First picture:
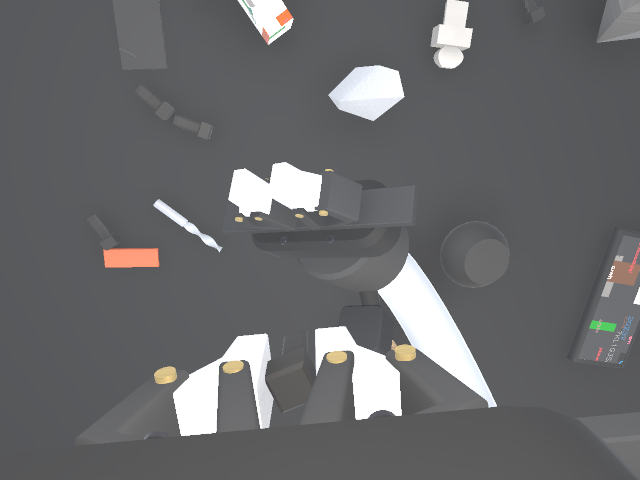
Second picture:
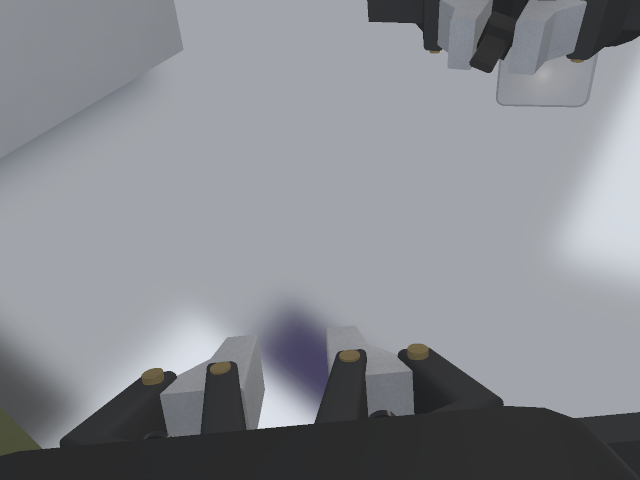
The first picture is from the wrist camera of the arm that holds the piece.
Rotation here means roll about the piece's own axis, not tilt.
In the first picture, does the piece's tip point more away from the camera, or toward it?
Away

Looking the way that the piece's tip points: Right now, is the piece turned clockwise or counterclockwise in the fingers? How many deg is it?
18° counterclockwise

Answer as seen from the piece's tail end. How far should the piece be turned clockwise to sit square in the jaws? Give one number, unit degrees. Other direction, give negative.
18
